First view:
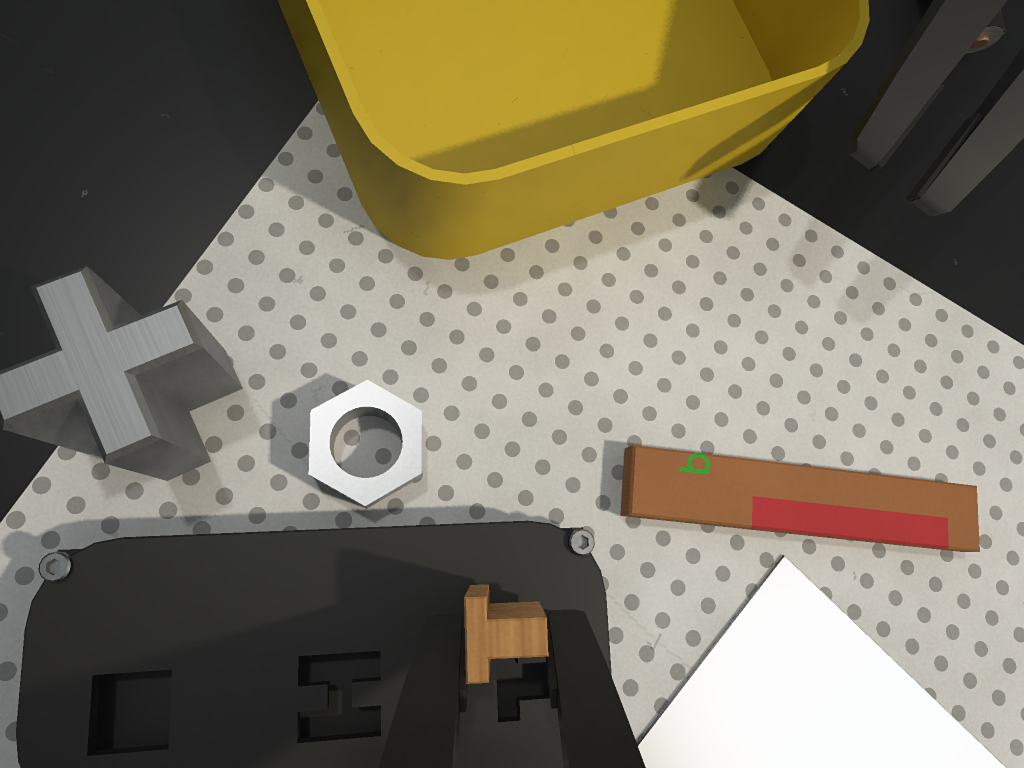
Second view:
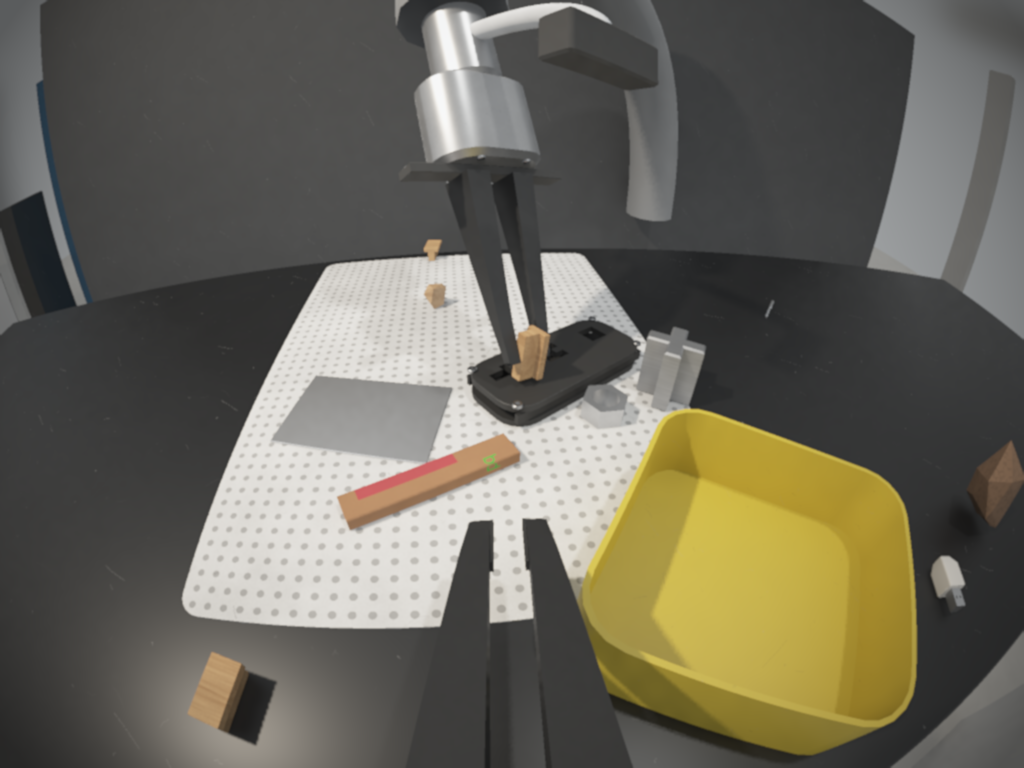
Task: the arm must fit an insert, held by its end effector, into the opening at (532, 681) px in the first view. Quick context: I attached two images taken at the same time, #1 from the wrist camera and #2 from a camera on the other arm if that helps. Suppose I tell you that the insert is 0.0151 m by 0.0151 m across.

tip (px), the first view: (505, 618)
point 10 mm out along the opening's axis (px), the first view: (540, 689)
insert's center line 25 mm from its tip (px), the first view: (506, 635)
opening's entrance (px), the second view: (502, 373)
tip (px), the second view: (524, 376)
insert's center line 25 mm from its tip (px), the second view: (530, 339)
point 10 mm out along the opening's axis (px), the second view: (502, 360)
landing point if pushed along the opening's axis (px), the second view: (524, 381)
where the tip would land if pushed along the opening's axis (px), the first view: (503, 617)
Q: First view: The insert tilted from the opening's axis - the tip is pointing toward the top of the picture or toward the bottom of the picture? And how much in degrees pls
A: up, 1 deg
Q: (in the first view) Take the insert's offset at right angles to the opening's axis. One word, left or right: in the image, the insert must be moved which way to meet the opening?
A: right
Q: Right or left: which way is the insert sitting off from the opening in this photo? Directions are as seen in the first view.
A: left
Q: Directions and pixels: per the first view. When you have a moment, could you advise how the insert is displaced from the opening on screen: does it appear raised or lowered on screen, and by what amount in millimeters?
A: Raised, 13.8 mm
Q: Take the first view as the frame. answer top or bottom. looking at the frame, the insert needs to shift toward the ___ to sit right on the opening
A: bottom
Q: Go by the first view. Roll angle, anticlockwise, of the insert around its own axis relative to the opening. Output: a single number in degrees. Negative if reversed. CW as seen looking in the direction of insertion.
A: 0
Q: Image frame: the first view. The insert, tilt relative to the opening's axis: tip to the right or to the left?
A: right
